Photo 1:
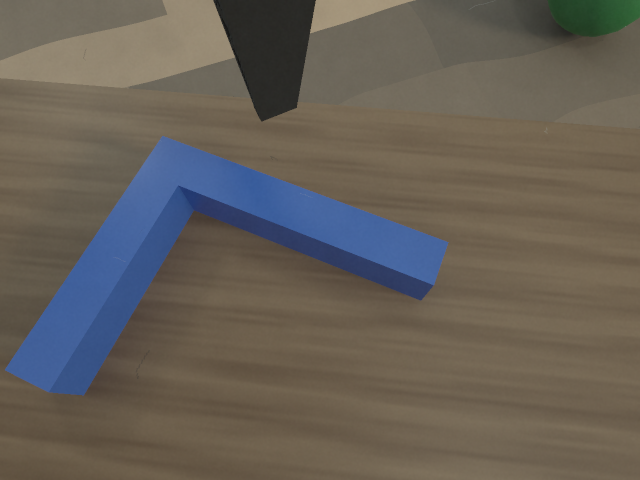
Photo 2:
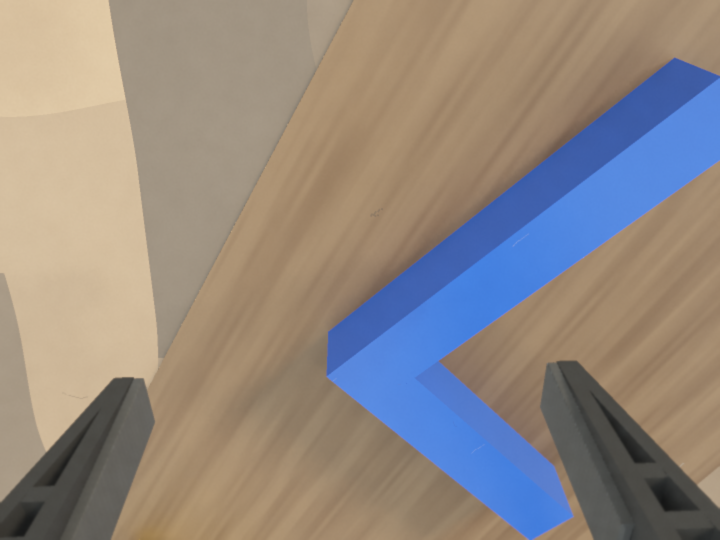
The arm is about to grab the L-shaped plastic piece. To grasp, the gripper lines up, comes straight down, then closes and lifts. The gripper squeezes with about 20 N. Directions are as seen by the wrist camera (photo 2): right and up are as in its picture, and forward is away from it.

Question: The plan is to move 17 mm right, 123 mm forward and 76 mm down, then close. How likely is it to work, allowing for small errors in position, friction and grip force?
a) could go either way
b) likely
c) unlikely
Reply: c

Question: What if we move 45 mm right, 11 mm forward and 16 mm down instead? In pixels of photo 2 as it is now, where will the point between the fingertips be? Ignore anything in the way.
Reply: (555, 457)

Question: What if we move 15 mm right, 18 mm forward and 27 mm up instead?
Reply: (415, 257)

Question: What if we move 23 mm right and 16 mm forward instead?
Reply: (453, 378)

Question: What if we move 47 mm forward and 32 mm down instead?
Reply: (350, 474)

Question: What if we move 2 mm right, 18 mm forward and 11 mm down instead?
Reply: (358, 422)

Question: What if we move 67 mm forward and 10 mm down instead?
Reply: (351, 381)

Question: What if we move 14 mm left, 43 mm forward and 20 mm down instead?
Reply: (297, 433)

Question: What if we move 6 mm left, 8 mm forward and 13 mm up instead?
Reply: (317, 321)
